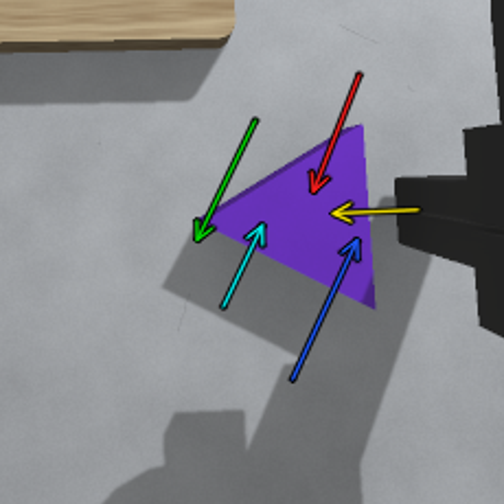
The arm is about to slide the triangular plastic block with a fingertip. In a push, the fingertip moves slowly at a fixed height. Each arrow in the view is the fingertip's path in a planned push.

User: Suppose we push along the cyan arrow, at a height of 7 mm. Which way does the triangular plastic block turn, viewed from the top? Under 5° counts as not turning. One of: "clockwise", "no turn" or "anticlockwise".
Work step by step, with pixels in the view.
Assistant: The push goes from (223, 306) to (262, 225).
In the view, it goes mostly up.
The center of mass is at (306, 215).
The push's line passes left of the center of mass.
Pushing up, left of the center of mass, turns it clockwise.
Answer: clockwise
